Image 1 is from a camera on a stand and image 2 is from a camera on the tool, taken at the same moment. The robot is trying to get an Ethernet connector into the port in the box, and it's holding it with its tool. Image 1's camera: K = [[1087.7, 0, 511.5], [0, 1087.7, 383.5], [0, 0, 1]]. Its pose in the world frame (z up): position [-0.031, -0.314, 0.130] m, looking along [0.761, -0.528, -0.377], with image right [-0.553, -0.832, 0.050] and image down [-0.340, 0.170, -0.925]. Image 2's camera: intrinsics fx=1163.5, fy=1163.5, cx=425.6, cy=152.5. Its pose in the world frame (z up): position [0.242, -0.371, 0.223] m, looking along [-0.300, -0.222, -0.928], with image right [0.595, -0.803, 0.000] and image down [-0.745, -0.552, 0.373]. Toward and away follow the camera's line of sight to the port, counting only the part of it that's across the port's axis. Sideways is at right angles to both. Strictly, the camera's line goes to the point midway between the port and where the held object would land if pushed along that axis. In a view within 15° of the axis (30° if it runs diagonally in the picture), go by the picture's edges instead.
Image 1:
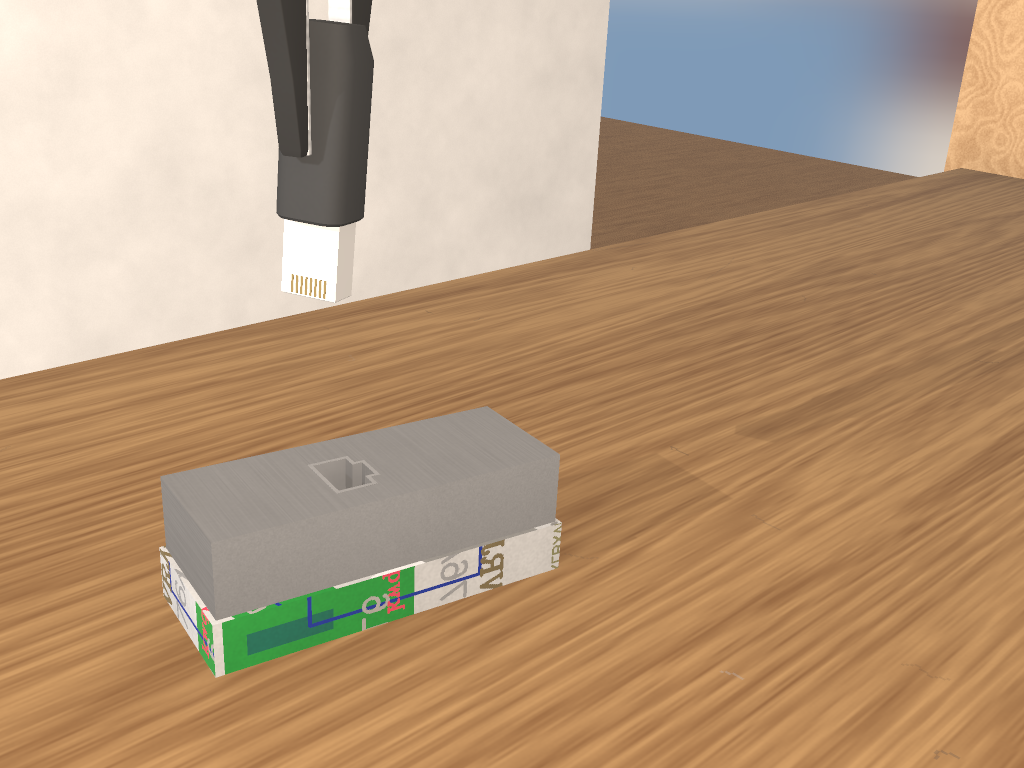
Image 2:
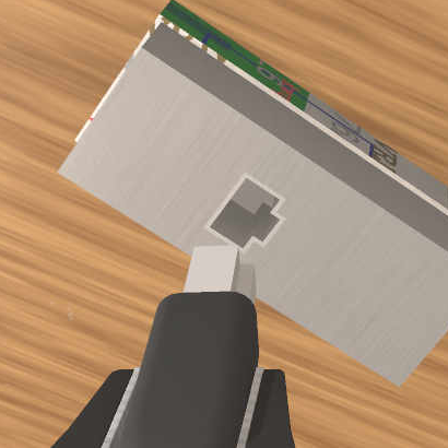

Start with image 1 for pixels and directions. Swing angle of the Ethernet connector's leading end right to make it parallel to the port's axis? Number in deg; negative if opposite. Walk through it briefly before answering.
Leading end at (316, 294)
50 mm back along its center line: (330, 23)
If it were straight, that would be at (311, 22)
The difference has a component of 19.2 px right
At about 5.74 px/mm, that's 19.2 / 5.74 = 3.3 mm
Its tail end leans asin(3.3 / 50) = 4° that way, so its leading end points left
=> 4
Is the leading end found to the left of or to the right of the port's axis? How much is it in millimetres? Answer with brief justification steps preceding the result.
Leading end at (316, 294), port at (342, 474)
Gap along the axis ≈ 36.7 mm
Pushed straight in, it lands at (319, 464)
Its miss has a component of 22.4 px left
Scale that way ≈ 4.96 px/mm
Offset = 22.4 / 4.96 = 4.5 mm
=> 4.5 mm left
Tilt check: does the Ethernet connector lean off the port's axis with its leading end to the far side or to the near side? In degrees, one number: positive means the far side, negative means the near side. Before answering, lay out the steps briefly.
If it were straight, the Ethernet connector would be seen about 72° from end-on
It's seen about 74° from end-on
Its tail end leans 74 - 72 = 2° to the far side, so its leading end points to the near side
=> -2
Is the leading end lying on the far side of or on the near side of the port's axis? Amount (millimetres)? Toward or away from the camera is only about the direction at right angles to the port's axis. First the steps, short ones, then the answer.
Image 1: leading end at (316, 294), port at (342, 474)
Image 2: leading end at (219, 278), port at (244, 213)
Let g be the gap along the axis, d the offset away from image 1's camera, and s the offset to the right in image 1
s ≈ -4.5 mm
In image 1 it looks 34.8 mm out along the axis: 0.89 g + 0.45 d + 0.01 s = 34.8
In image 2 it looks 10.6 mm out along the axis: 0.44 g - 0.68 d + 0.58 s = 10.6
Solving: g = 36.9 mm, d = 4.5 mm
=> 4.5 mm to the far side
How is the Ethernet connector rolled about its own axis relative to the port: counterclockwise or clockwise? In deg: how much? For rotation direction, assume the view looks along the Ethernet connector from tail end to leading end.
37 deg counterclockwise
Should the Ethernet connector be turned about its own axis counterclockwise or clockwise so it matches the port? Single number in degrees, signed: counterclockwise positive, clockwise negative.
-37
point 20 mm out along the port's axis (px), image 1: (341, 382)
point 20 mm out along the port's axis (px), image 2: (227, 263)
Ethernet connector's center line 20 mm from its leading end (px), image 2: (204, 352)
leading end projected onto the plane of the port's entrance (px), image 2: (252, 182)
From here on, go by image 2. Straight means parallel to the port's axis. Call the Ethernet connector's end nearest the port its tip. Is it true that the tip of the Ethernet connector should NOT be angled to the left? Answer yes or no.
yes
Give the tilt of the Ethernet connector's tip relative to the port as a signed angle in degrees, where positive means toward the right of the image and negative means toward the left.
-4°
